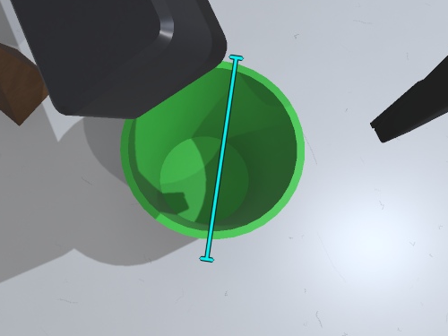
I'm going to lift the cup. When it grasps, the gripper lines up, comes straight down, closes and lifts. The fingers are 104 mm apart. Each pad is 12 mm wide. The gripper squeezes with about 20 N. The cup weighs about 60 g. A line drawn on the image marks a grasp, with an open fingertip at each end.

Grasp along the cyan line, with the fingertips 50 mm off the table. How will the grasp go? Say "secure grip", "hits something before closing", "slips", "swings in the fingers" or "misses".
secure grip
